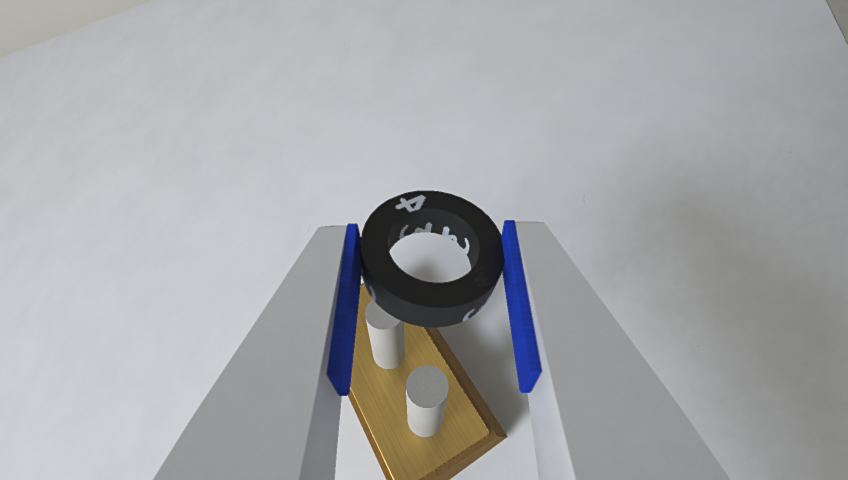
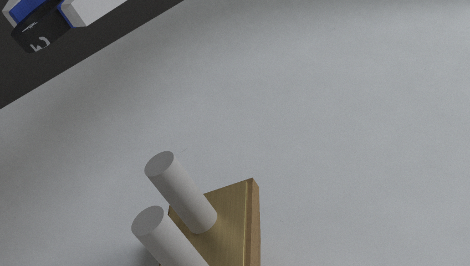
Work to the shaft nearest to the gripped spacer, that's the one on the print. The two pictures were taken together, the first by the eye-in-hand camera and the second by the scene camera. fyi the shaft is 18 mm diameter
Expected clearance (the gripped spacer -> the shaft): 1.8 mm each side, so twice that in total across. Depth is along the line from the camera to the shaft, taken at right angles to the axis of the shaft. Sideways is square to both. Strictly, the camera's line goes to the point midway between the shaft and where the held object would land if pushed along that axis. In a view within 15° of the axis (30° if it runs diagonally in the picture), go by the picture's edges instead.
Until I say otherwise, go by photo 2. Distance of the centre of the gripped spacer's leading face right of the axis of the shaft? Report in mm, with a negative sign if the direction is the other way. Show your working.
Leading end at (56, 29), shaft at (158, 163)
Gap along the axis ≈ 89.0 mm
Pushed straight on, it lands at (160, 164)
Its miss has a component of 1.2 px right
Scale that way ≈ 1.92 px/mm
Offset = 1.2 / 1.92 = 0.6 mm
=> +0.6
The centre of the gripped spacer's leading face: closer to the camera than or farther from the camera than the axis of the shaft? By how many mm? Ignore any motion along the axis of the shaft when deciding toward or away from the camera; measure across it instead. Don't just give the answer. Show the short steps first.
Photo 2: leading end at (56, 29), shaft at (158, 163)
Photo 1: leading end at (428, 266), shaft at (427, 386)
Let g be the gap along the axis, d the offset away from photo 2's camera, and s the offset to the right in photo 2
s ≈ 0.6 mm
In photo 2 it looks 74.7 mm out along the axis: 0.85 g + 0.53 d = 74.7
In photo 1 it looks -1.6 mm across the axis (right is positive): 0.91 d - 0.42 s = -1.6
Solving: g = 88.8 mm, d = -1.5 mm
=> closer, 1.5 mm
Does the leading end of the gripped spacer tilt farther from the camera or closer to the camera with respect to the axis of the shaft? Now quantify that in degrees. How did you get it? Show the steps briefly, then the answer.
If it were straight, the gripped spacer would be seen about 73° from end-on
It's seen about 78° from end-on
Its back end leans 78 - 73 = 5° farther from the camera, so its leading end points closer to the camera
=> closer, 5°
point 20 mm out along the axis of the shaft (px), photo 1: (428, 368)
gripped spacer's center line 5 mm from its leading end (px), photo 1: (431, 254)
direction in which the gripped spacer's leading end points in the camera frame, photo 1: [-0.11, 0.60, 0.79]
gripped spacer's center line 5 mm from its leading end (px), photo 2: (49, 20)
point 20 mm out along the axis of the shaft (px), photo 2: (138, 137)
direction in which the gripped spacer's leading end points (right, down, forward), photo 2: [0.52, 0.71, 0.49]
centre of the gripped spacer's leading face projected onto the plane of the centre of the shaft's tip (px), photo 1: (423, 385)
